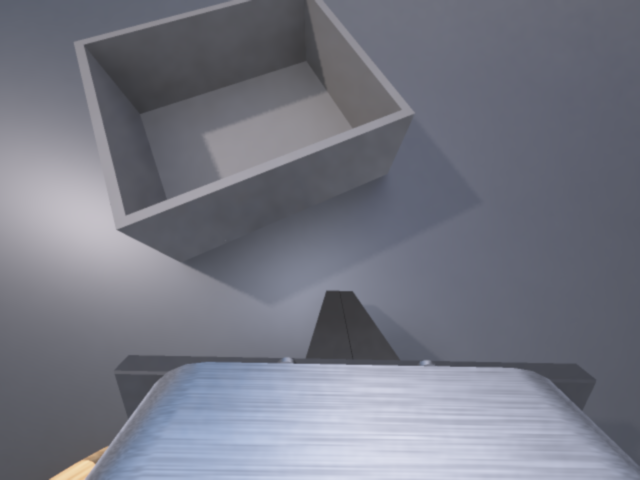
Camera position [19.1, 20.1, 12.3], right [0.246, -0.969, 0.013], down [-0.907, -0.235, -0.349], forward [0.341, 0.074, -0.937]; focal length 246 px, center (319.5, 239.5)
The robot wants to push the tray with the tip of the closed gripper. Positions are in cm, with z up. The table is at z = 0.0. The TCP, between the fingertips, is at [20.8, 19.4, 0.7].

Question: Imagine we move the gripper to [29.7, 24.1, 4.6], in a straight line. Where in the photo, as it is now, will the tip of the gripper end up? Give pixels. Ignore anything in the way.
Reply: [288, 65]

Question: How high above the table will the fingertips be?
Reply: 4.6 cm

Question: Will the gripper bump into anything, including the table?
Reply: Yes.

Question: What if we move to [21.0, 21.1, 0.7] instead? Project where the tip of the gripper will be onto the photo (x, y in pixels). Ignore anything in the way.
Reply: [303, 284]

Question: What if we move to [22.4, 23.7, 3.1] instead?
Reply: [251, 223]

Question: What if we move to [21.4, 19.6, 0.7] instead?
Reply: [338, 284]
